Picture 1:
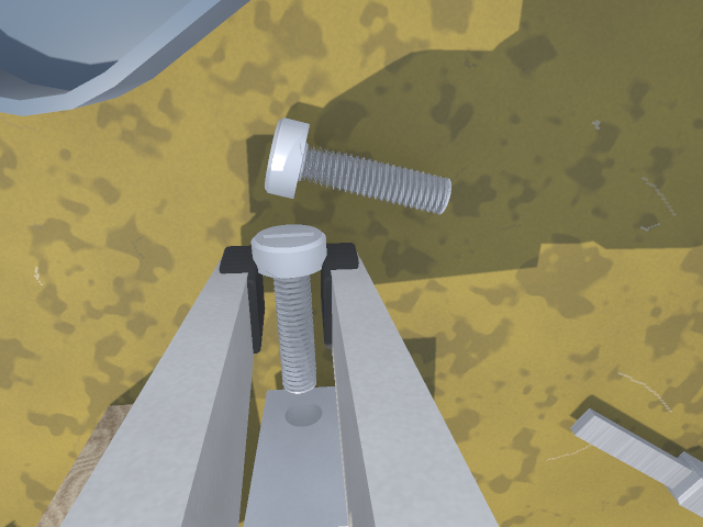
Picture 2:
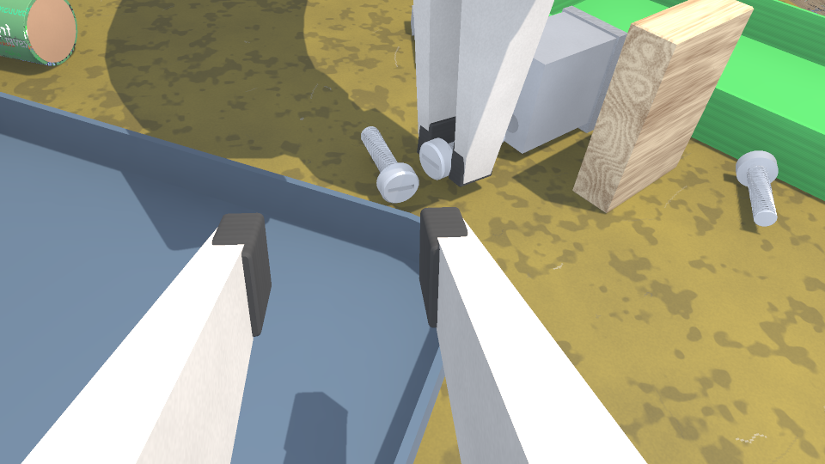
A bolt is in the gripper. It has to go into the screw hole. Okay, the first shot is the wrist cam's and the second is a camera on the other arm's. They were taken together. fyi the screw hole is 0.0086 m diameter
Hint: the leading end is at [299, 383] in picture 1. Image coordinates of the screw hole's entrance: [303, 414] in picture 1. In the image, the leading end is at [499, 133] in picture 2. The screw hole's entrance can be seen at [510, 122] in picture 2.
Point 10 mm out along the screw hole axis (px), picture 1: [300, 378]
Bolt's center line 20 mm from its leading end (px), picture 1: [294, 307]
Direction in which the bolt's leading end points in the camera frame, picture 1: [0.02, 0.92, 0.40]
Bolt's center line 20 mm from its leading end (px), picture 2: [463, 148]
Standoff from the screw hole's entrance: 6.5 mm
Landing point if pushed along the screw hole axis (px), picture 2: [510, 128]
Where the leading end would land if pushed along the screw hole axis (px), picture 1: [302, 406]
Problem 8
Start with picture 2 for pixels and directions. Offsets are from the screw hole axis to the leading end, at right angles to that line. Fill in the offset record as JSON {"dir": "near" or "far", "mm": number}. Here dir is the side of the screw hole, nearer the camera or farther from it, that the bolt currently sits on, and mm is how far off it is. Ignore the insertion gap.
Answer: {"dir": "far", "mm": 1.6}
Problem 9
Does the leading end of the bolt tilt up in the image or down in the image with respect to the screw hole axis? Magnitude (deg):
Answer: 1° down
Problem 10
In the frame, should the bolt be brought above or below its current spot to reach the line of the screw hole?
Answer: Above
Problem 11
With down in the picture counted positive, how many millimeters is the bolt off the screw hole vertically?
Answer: 2.2 mm
